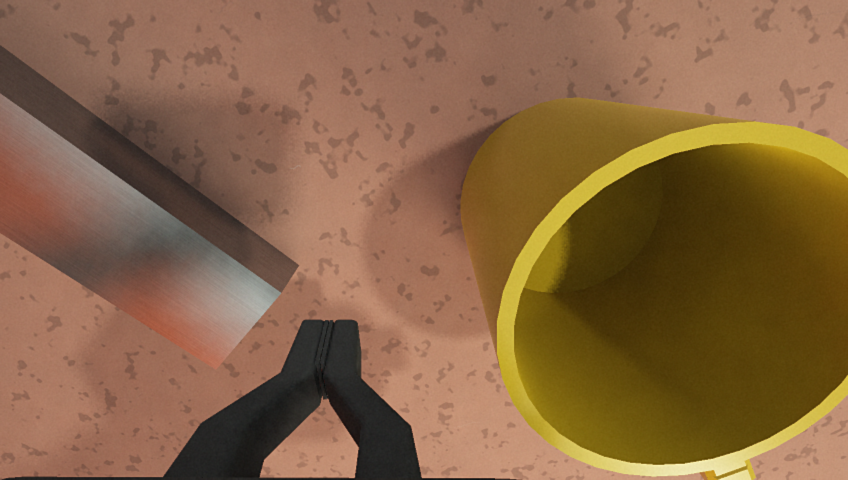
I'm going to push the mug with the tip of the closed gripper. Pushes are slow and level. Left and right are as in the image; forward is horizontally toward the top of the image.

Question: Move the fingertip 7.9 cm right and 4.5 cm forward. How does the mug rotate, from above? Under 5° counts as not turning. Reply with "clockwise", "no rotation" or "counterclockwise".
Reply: clockwise
